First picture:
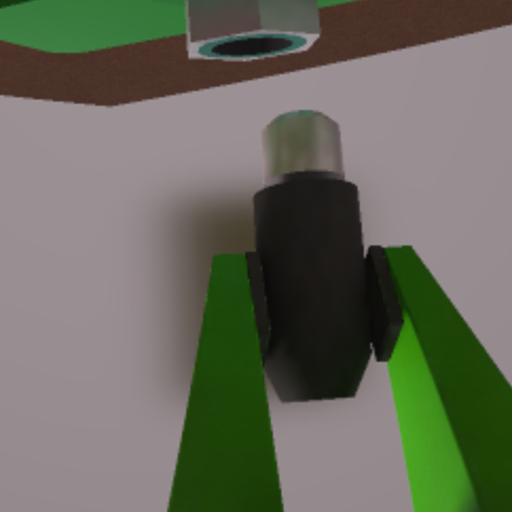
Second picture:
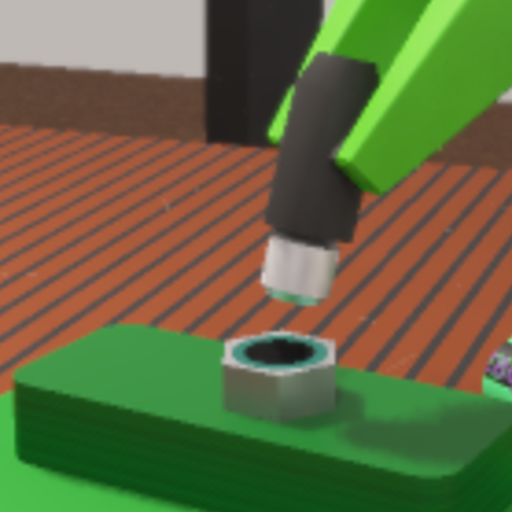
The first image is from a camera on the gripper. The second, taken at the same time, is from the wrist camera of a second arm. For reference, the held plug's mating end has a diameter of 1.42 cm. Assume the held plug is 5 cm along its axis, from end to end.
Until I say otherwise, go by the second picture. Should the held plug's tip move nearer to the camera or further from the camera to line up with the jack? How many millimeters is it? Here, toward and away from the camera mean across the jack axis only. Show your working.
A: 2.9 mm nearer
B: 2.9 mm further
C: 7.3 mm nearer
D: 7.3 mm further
The second picture: tip at (292, 299), jack at (279, 352)
The first picture: tip at (299, 121), jack at (252, 46)
Let g be the gap along the axis, d the offset away from the second picture's camera, and s the offset to the right in the second picture
s ≈ 2.6 mm
In the second picture it looks 10.5 mm out along the axis: 0.94 g + 0.35 d = 10.5
In the first picture it looks 7.4 mm across the axis (right is positive): -0.8 d + 0.6 s = 7.4
Solving: g = 13.9 mm, d = -7.3 mm
Final answer: D
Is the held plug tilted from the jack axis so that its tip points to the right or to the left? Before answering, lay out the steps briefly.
Tip at (292, 299)
30 mm back along its center line: (325, 153)
If it were straight, that would be at (293, 153)
The difference has a component of 32.4 px to the right
At about 5.08 px/mm, that's 32.4 / 5.08 = 6.4 mm
Its back end leans asin(6.4 / 30) = 12° that way, so its tip points to the left
Final answer: left
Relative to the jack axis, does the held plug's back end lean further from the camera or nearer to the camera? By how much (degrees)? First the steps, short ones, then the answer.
If it were straight, the held plug would be seen about 71° from end-on
It's seen about 82° from end-on
Its back end leans 82 - 71 = 11° further from the camera, so its tip points nearer to the camera
Final answer: 11° further
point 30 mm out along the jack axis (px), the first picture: (265, 213)
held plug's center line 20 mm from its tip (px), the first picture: (308, 228)
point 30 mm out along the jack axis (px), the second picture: (280, 212)
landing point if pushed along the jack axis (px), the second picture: (292, 365)
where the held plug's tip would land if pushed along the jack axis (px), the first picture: (292, 45)
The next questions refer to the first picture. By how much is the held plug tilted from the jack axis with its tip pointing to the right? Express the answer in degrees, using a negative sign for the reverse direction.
0
